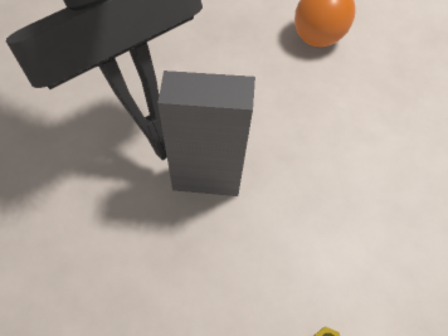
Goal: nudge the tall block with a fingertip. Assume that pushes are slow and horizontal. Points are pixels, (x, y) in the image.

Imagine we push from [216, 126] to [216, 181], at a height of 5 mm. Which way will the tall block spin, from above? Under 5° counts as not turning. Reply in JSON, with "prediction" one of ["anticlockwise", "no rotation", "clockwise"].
{"prediction": "clockwise"}
